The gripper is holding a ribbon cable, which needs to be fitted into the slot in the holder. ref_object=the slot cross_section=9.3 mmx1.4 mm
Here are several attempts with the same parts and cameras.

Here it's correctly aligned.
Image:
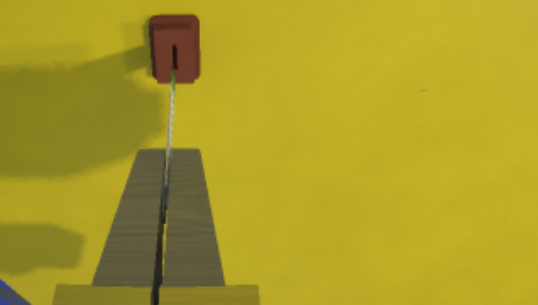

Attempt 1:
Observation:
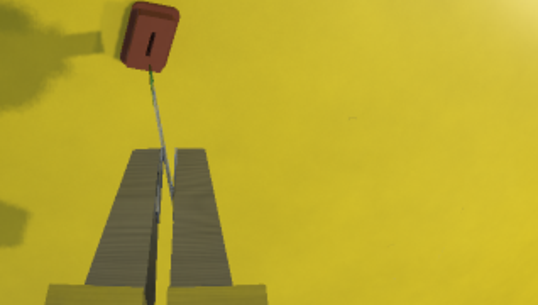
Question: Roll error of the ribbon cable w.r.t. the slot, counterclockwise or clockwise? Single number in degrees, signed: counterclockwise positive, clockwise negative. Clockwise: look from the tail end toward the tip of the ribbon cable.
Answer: 17
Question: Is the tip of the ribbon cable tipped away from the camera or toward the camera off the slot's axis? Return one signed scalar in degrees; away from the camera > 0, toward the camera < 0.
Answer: -1
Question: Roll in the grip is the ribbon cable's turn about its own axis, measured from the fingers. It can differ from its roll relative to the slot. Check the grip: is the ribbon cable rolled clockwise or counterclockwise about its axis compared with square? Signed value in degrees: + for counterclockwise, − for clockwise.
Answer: 0
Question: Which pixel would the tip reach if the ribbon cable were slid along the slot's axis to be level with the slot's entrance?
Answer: (147,47)

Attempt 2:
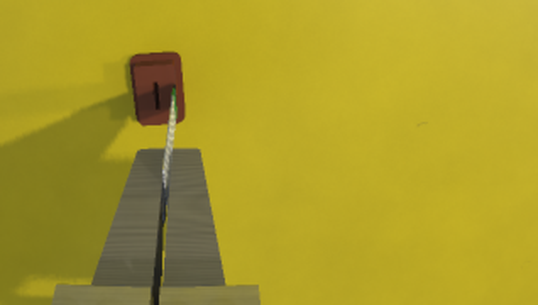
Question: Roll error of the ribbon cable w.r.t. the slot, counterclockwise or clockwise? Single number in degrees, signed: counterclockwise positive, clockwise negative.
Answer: 0
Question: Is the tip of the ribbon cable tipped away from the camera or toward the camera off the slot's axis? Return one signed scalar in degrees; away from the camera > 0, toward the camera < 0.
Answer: 0
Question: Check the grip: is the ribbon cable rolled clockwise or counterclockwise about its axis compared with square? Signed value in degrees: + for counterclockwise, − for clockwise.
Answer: 2
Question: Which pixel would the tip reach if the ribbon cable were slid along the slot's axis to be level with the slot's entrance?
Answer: (175,95)

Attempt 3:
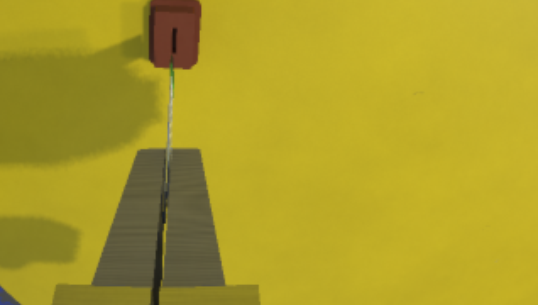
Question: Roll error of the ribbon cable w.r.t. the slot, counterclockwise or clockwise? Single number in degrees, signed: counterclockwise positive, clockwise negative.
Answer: 4
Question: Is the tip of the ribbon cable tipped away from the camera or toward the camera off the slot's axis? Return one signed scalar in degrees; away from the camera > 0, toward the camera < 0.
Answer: -6
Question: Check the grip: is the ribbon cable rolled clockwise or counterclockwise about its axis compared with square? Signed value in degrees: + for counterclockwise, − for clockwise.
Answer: 0
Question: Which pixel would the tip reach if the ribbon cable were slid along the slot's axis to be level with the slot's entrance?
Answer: (173,48)

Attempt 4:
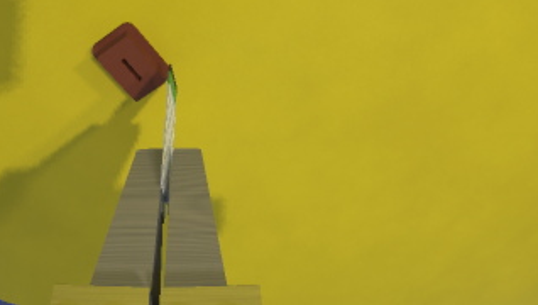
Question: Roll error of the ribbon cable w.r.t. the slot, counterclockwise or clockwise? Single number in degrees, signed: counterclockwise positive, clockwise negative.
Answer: -24
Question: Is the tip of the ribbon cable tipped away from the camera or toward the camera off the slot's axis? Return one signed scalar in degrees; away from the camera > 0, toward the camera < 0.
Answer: -3
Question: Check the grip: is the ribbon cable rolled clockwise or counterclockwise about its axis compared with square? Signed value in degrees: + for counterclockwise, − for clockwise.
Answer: 9
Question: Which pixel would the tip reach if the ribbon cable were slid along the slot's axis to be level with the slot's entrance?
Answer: (172,67)

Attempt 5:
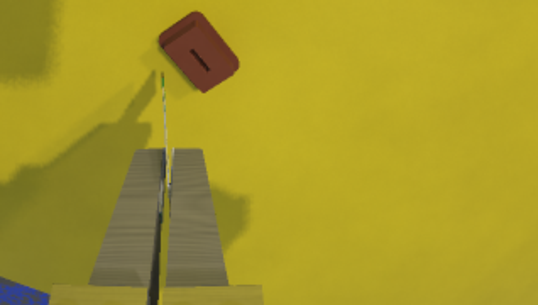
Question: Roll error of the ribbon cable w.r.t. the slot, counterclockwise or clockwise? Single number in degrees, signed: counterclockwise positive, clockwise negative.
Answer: -35
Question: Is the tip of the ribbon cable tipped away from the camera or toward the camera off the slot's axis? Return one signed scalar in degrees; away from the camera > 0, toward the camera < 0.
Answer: 3
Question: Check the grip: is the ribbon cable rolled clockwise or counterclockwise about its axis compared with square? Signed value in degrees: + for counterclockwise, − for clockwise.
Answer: 0
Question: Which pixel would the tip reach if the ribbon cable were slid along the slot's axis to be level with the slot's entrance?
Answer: (163,81)

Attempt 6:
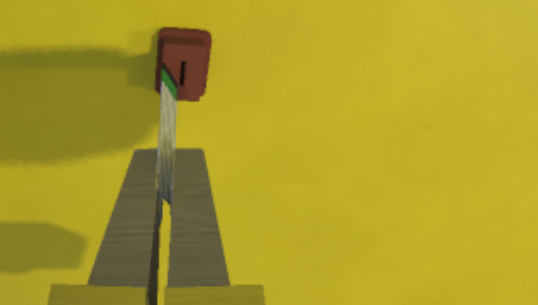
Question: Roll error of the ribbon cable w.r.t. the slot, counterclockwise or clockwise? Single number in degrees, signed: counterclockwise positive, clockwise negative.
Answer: 32
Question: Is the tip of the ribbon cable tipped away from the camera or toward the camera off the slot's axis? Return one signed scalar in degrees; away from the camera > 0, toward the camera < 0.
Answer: -1
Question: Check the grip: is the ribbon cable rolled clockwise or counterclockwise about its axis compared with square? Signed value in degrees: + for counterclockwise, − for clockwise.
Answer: 25
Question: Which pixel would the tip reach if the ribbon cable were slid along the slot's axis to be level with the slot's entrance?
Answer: (169,72)

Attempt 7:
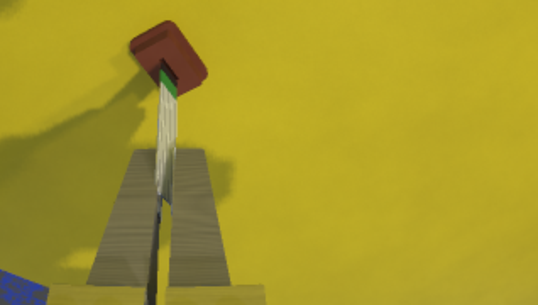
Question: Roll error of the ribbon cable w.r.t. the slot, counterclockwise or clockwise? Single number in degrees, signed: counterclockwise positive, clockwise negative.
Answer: 0
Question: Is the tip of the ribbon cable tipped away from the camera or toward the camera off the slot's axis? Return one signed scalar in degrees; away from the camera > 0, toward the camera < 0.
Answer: 0
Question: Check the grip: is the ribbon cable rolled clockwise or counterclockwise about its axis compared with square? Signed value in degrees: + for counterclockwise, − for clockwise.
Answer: 29
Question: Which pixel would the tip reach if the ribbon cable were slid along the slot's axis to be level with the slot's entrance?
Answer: (169,70)
